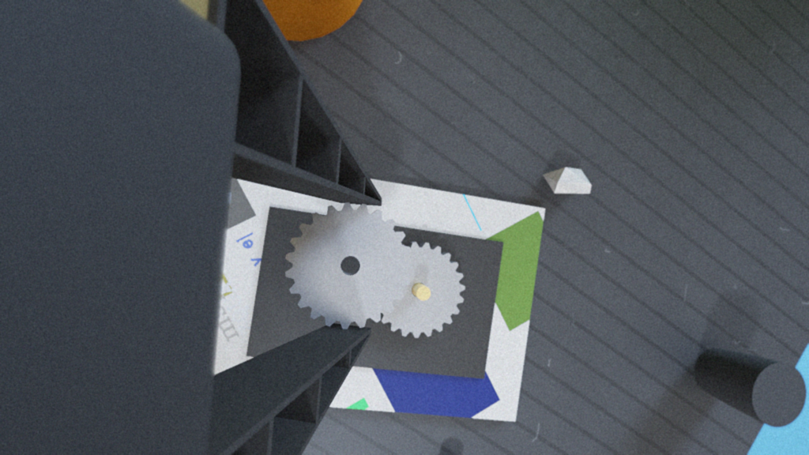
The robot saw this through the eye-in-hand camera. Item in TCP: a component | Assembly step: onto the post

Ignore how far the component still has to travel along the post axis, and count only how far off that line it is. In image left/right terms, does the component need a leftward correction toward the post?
No
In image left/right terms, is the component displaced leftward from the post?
Yes
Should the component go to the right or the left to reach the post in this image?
The right
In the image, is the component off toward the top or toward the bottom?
Top
